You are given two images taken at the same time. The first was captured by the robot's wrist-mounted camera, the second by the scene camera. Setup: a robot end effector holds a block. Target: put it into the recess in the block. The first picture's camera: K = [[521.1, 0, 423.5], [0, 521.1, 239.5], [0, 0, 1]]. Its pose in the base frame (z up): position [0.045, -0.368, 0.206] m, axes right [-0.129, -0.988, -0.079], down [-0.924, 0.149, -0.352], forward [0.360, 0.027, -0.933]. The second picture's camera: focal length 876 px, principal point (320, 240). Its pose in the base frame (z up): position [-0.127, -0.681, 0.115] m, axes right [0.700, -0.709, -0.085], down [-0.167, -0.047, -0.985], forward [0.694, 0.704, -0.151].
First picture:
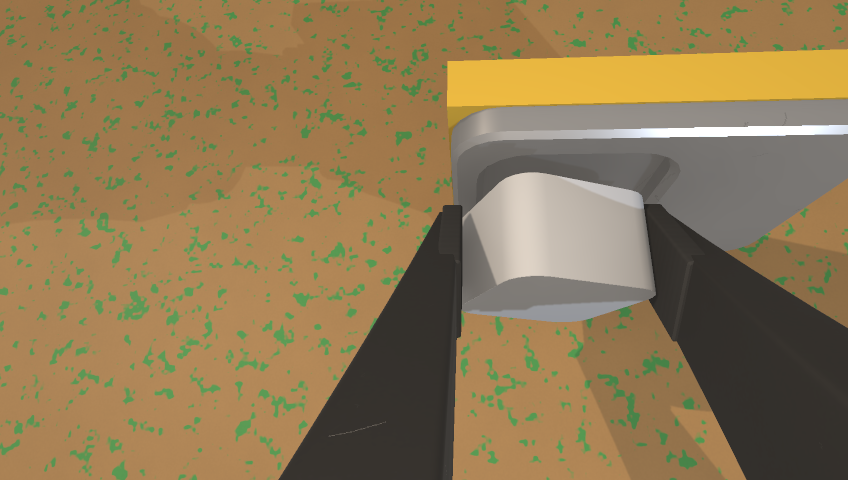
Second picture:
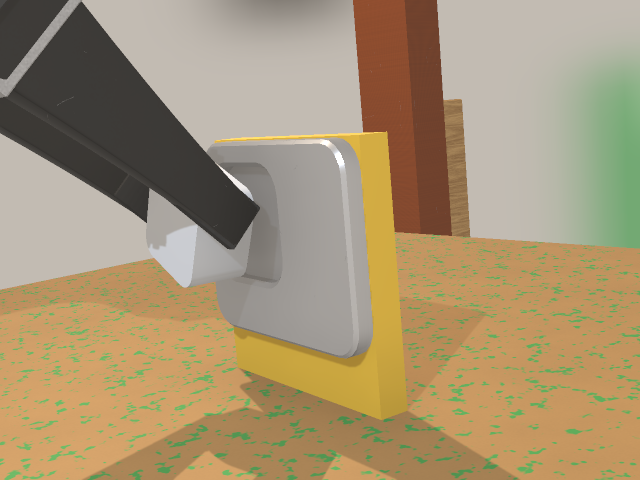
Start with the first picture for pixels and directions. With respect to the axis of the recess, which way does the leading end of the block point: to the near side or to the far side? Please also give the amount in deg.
0°

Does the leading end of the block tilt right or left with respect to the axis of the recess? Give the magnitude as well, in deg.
0°

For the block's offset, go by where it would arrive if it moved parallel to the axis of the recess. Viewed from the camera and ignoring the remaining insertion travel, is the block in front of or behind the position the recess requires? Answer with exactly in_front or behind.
in_front

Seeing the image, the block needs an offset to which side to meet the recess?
The right

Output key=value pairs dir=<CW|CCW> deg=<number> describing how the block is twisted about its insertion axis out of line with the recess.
dir=CW deg=23

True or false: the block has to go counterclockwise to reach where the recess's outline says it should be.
True.

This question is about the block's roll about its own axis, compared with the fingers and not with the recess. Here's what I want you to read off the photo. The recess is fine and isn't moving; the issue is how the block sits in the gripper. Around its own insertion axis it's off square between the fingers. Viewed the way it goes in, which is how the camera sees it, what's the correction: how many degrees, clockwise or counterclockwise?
23 degrees counterclockwise

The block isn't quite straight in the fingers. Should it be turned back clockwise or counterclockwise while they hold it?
It should be turned back counterclockwise, 23 degrees.
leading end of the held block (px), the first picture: (545, 212)
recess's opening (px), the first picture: (567, 199)
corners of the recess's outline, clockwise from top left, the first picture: (485, 159), (686, 156), (628, 230), (481, 230)
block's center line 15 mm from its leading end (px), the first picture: (548, 264)
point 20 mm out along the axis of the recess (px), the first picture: (572, 267)
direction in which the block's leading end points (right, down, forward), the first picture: [0.02, -0.93, 0.36]
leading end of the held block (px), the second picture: (225, 218)
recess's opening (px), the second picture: (245, 224)
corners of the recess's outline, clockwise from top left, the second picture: (211, 167), (271, 167), (282, 286), (222, 274)
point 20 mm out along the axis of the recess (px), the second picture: (202, 231)
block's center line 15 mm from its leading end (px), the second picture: (193, 223)
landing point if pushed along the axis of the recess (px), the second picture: (236, 216)
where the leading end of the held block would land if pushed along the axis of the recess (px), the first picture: (544, 195)
